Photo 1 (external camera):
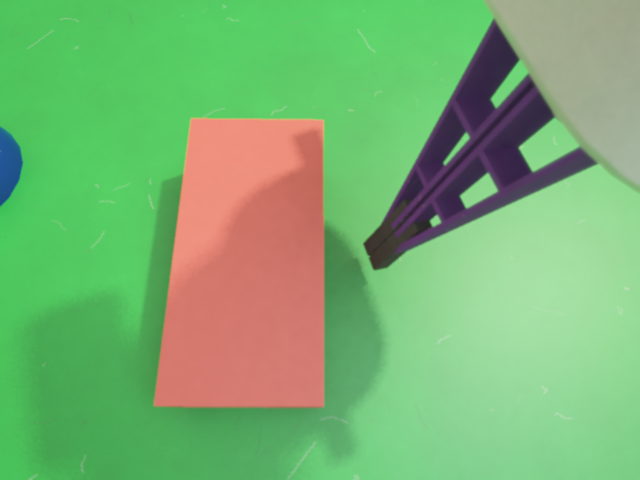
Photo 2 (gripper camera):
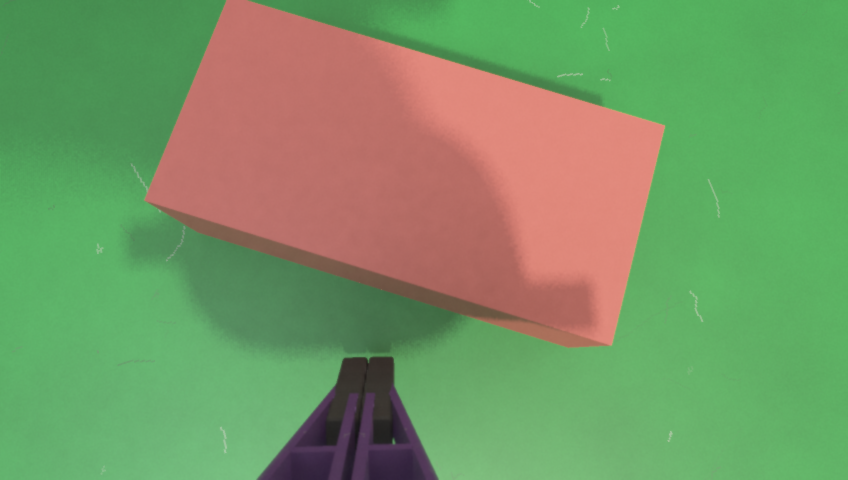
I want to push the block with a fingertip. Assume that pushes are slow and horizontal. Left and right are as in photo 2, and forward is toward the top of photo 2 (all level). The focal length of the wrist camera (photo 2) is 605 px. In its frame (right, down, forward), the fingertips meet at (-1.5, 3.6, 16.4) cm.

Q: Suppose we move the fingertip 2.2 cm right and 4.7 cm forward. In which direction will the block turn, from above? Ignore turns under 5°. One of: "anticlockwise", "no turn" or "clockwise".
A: anticlockwise
